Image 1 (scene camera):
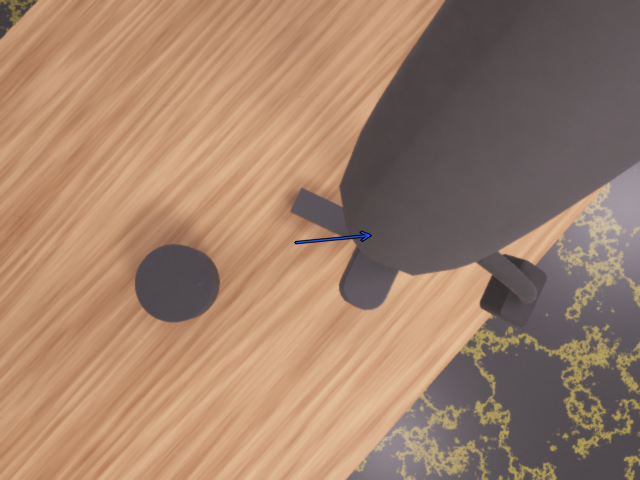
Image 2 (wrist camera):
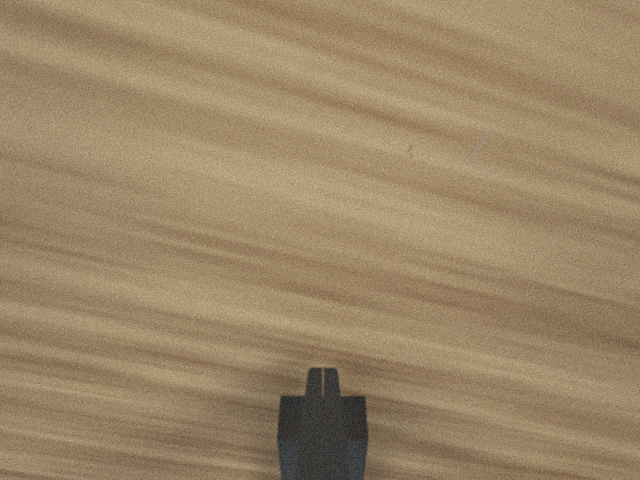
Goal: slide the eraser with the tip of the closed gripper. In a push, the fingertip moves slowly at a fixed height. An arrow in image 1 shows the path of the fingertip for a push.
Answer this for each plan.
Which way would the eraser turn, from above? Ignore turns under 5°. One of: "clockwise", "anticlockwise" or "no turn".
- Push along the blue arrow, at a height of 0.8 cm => anticlockwise
